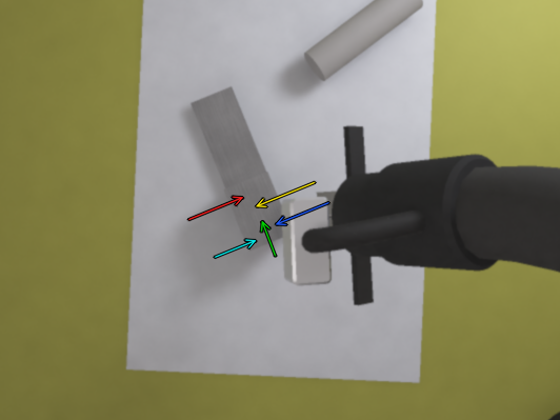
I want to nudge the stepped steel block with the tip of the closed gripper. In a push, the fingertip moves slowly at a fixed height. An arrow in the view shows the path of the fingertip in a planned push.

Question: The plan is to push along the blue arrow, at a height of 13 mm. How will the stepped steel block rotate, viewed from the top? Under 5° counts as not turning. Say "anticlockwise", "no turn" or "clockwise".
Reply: clockwise
